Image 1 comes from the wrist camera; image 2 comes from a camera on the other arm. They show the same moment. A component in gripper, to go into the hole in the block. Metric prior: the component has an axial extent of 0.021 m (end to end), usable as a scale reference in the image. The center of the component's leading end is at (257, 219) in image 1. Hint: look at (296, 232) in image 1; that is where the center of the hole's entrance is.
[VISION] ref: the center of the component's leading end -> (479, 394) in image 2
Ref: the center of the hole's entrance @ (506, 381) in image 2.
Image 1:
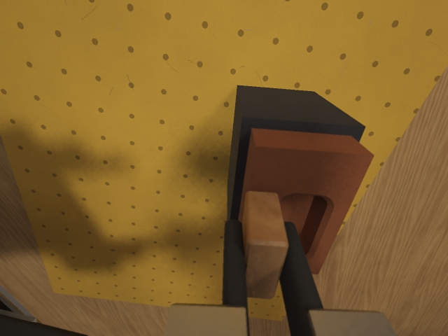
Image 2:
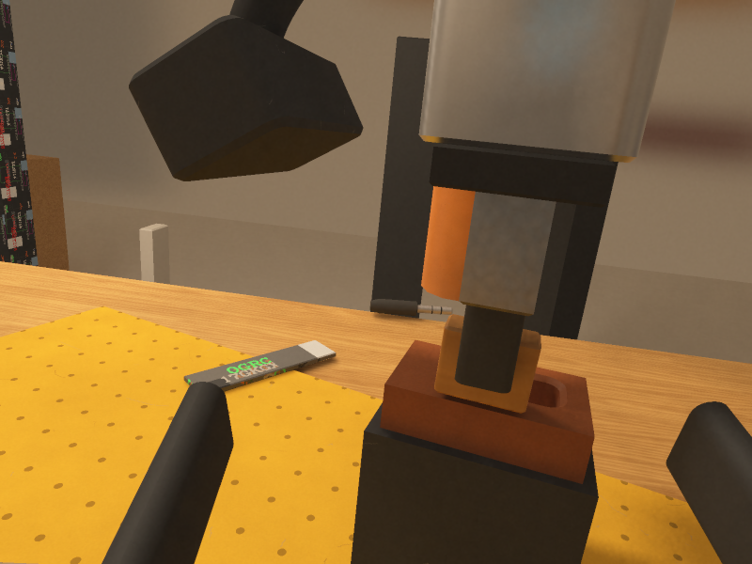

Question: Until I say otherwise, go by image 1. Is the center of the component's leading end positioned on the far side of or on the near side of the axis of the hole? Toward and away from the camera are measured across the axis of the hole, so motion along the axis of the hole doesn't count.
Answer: Near side
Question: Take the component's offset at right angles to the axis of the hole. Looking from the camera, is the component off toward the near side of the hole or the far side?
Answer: Near side
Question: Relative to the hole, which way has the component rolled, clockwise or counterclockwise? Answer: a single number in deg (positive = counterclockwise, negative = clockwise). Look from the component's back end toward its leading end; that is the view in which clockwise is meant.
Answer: +2
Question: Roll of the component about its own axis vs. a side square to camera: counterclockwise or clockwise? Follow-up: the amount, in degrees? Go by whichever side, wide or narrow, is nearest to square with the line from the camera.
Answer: Clockwise, 10 degrees
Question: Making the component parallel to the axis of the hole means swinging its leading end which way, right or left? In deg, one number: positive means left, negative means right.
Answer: +3
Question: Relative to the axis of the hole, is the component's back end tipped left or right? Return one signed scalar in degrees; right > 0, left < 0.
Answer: -3
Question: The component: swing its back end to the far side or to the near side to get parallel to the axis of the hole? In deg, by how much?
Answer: Near side, 1 degree
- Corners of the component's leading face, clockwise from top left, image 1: (248, 191), (275, 193), (265, 242), (242, 241)
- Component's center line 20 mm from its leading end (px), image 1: (261, 270)
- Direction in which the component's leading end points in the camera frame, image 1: [0.07, -0.53, 0.84]
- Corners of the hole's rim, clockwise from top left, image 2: (460, 358), (560, 381), (561, 407), (450, 380)
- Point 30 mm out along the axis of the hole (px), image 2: (523, 292)
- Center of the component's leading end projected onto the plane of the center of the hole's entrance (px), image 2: (478, 399)
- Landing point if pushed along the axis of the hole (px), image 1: (257, 215)
